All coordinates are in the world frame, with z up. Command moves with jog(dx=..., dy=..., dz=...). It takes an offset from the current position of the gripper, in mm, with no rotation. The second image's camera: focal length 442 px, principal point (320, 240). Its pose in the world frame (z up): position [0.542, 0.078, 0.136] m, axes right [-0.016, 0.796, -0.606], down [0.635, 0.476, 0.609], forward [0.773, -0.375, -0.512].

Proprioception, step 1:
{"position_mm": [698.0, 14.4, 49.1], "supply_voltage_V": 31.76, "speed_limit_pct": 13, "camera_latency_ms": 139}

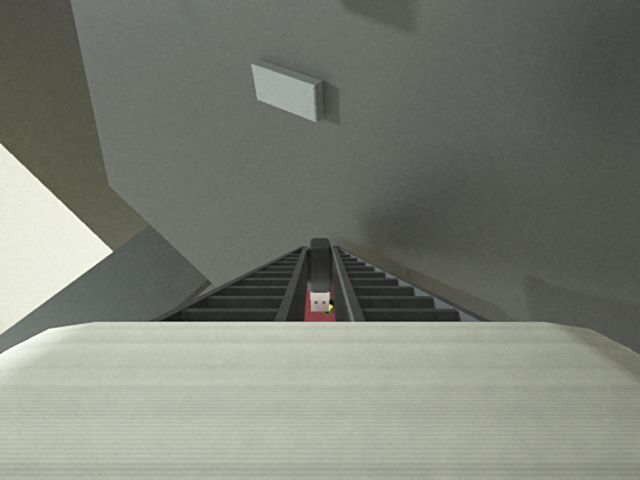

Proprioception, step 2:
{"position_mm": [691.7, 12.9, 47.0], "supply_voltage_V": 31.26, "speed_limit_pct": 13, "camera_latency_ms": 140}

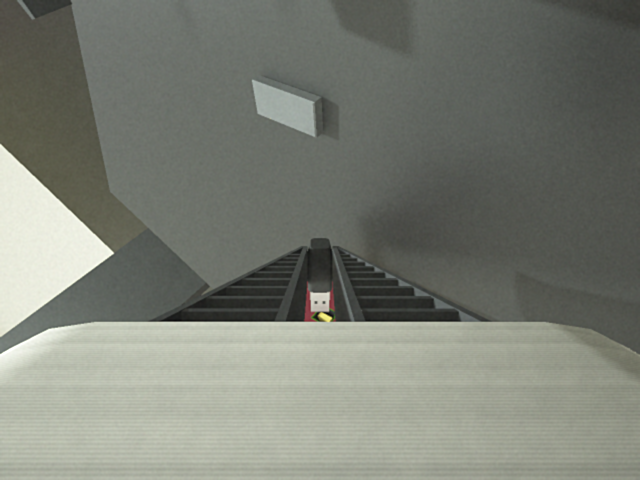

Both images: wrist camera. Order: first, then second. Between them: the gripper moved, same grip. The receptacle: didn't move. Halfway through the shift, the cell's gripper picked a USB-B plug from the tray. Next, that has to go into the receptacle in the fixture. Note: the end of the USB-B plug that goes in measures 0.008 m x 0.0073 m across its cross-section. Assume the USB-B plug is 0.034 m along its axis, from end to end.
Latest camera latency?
140 ms

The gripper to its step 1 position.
jog(dx=6.3, dy=1.5, dz=2.1)
